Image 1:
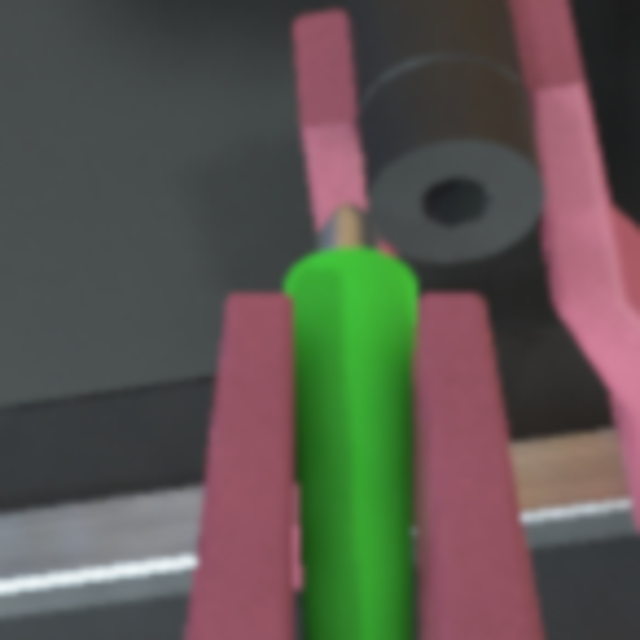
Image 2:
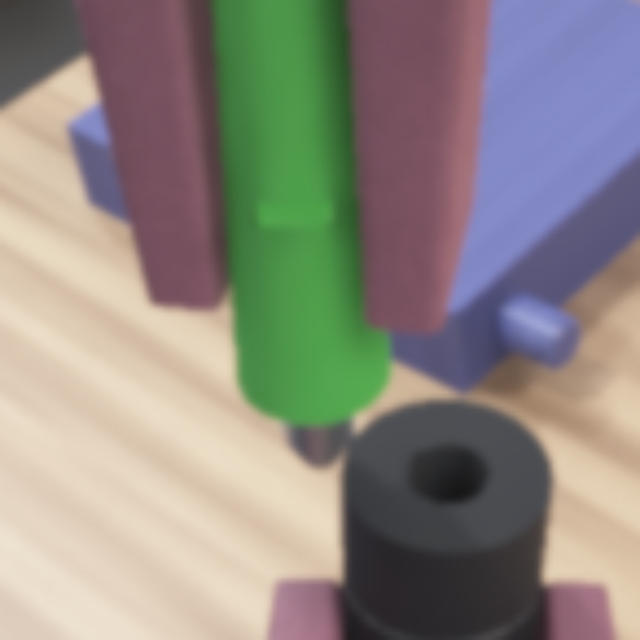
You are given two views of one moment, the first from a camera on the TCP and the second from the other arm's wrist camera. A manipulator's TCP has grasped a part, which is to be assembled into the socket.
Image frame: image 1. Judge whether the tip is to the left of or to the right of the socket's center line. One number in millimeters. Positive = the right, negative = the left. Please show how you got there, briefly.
Tip at (348, 213), socket at (455, 203)
Gap along the axis ≈ 0.2 mm
Pushed straight in, it lands at (347, 210)
Its miss has a component of 107.7 px to the left
Scale that way ≈ 14.01 px/mm
Offset = 107.7 / 14.01 = 7.7 mm
Answer: -7.7
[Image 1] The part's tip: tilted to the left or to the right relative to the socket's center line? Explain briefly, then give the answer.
Tip at (348, 213)
30 mm back along its center line: (357, 576)
If it were straight, that would be at (380, 573)
The difference has a component of 23.7 px to the left
At about 16.32 px/mm, that's 23.7 / 16.32 = 1.5 mm
Its tail end leans asin(1.5 / 30) = 3° that way, so its tip points to the right
Answer: right
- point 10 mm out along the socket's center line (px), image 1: (470, 310)
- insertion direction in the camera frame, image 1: [-0.03, -0.72, 0.69]
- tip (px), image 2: (320, 457)
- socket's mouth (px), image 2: (447, 472)
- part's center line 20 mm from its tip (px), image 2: (299, 195)
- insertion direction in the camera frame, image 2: [-0.01, 0.69, 0.73]
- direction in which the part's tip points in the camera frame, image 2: [0.04, 0.69, 0.73]
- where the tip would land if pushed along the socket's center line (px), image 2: (320, 460)
